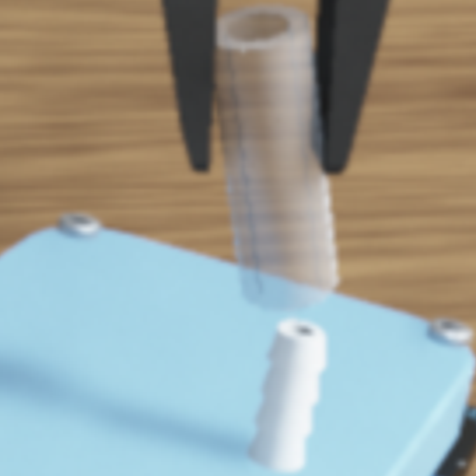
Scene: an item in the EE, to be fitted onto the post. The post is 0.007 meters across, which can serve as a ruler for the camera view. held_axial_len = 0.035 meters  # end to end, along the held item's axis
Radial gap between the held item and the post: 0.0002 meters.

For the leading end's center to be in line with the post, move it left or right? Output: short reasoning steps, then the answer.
Leading end at [289, 287], post at [301, 330]
Gap along the axis ≈ 3.7 mm
Pushed straight on, it lands at [283, 314]
Its miss has a component of 19.9 px left
Scale that way ≈ 8.26 px/mm
Offset = 19.9 / 8.26 = 2.4 mm
Answer: right

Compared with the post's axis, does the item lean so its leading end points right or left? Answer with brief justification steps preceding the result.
Leading end at [289, 287]
30 mm back along its center line: [262, 64]
If it were straight, that would be at [337, 50]
The difference has a component of 69.8 px left
At about 8.66 px/mm, that's 69.8 / 8.66 = 8.1 mm
Its tail end leans asin(8.1 / 30) = 16° that way, so its leading end points right
Answer: right

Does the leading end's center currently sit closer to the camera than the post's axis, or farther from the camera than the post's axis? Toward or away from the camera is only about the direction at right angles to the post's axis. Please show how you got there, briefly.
Leading end at [289, 287], post at [301, 330]
Gap along the axis ≈ 3.7 mm
Pushed straight on, it lands at [283, 314]
Its miss has a component of 11.7 px farther from the camera
Scale that way ≈ 3.0 px/mm
Offset = 11.7 / 3.0 = 3.9 mm
Answer: farther

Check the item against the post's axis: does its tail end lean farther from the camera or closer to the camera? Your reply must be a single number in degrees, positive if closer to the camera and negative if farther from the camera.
12
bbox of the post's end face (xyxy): [278, 320, 323, 339]
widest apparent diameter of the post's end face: 45 px
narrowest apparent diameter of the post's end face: 17 px
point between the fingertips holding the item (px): [261, 159]
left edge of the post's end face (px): [278, 325]
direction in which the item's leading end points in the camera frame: [0.14, 0.84, 0.53]
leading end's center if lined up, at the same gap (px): [306, 302]
